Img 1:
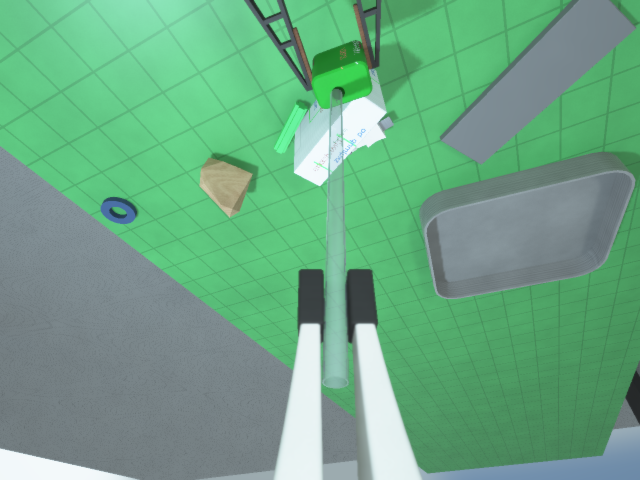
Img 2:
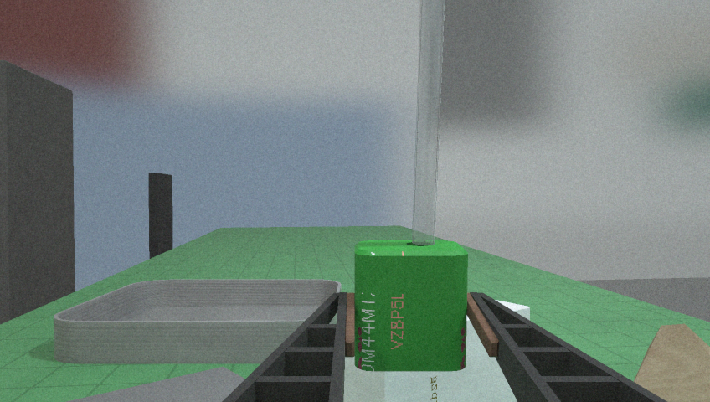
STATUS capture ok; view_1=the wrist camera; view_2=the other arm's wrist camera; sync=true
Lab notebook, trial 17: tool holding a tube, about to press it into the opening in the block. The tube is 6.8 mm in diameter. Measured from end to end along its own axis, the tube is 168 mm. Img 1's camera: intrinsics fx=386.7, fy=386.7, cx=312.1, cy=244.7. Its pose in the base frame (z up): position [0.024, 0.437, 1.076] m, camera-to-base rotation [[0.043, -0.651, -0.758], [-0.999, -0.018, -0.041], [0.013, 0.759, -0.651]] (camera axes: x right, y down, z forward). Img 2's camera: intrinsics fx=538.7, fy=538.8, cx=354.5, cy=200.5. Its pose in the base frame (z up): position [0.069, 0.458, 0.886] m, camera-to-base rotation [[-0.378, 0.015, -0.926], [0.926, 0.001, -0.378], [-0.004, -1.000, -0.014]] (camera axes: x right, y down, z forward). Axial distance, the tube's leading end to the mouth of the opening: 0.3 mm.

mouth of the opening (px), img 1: (338, 93)
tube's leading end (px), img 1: (336, 94)
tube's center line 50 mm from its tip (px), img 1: (336, 141)
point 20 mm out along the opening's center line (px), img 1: (339, 109)
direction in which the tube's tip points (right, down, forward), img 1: [0.04, -0.71, 0.70]
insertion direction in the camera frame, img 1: [0.02, -0.71, 0.70]
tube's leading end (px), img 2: (423, 242)
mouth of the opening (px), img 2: (419, 243)
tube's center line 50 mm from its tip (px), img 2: (429, 69)
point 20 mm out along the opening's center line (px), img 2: (419, 175)
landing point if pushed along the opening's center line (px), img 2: (423, 243)
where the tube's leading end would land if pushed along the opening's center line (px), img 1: (336, 94)
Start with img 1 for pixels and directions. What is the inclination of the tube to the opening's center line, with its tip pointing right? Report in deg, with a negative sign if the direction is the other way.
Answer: 2
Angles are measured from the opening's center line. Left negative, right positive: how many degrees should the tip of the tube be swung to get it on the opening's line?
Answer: -2°
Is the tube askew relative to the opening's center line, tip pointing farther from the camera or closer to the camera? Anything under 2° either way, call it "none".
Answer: none
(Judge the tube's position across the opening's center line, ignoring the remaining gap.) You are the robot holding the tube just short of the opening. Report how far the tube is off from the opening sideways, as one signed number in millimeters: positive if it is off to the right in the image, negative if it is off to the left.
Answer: -1.2 mm
